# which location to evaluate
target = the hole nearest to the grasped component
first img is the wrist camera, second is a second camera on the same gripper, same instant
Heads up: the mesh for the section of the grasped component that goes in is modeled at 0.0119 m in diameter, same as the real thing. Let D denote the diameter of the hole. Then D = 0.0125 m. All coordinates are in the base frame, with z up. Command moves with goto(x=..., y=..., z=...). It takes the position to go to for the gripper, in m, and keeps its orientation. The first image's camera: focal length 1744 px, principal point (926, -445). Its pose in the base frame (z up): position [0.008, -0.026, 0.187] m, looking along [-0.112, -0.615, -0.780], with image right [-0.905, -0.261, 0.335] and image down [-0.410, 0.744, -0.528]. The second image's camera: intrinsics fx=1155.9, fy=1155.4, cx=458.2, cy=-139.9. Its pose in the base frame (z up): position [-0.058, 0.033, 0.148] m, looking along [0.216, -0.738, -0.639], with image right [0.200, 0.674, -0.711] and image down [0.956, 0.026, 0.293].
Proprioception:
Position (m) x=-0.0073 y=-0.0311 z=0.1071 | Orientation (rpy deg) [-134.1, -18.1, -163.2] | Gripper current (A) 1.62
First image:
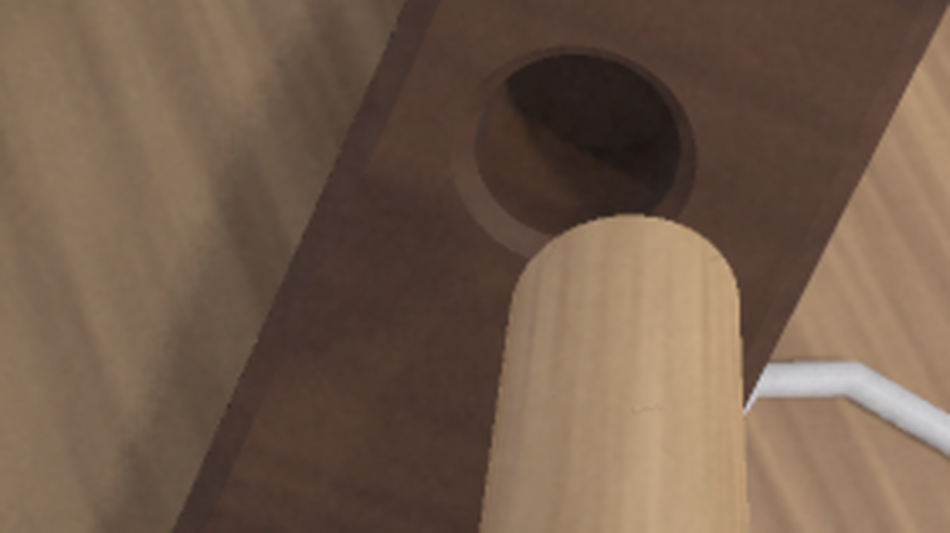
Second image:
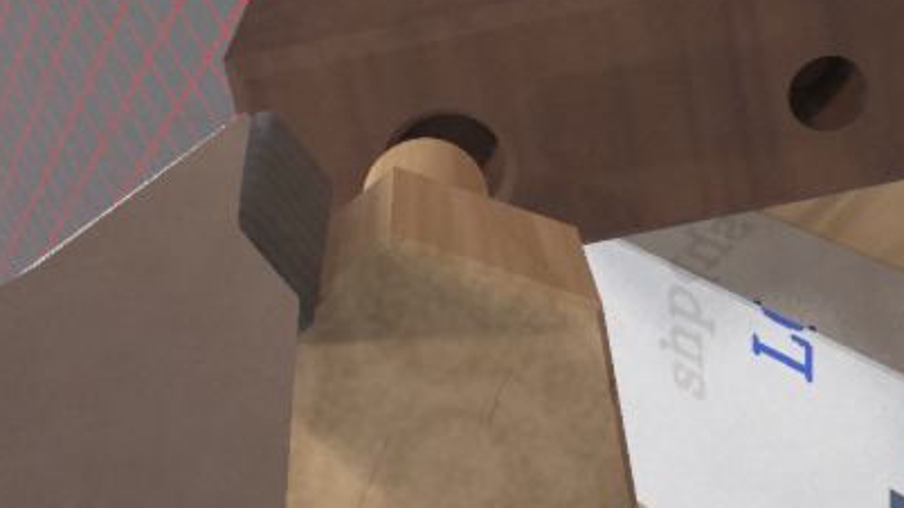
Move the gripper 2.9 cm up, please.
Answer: goto(x=-0.0073, y=-0.0311, z=0.1361)
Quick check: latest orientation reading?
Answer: [-134.1, -18.1, -163.2]
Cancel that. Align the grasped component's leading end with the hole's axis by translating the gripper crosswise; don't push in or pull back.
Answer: goto(x=-0.0025, y=-0.0300, z=0.1059)
